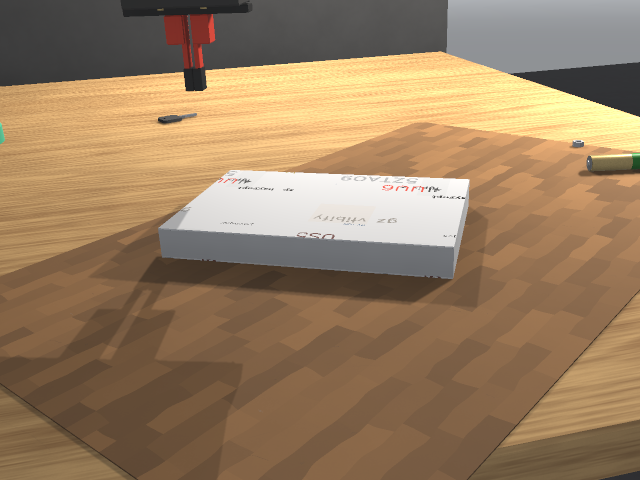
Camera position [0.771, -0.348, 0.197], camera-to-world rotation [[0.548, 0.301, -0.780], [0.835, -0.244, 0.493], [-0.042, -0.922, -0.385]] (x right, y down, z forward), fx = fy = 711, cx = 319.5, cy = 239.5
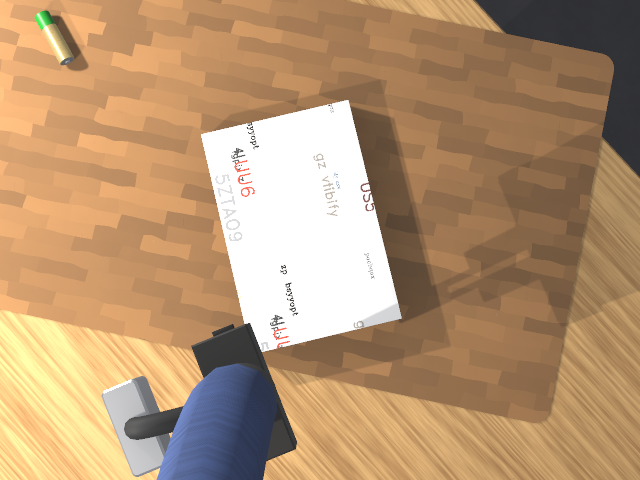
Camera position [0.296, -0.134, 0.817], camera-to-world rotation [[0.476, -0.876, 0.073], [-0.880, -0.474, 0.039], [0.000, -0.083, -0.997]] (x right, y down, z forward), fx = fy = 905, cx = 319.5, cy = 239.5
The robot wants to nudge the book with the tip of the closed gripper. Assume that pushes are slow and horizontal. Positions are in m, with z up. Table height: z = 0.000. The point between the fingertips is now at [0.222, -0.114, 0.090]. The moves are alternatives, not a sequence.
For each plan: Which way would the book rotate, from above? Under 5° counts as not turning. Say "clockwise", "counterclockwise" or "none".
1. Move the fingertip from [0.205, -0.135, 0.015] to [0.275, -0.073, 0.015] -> clockwise
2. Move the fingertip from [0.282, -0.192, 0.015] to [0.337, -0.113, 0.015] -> none
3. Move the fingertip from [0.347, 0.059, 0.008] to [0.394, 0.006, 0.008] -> clockwise
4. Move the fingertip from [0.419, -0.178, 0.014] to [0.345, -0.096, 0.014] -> clockwise
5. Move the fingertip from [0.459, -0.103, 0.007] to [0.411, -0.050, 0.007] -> counterclockwise
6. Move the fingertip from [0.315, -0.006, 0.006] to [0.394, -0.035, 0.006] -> clockwise
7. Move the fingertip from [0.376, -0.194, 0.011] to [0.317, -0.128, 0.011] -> clockwise
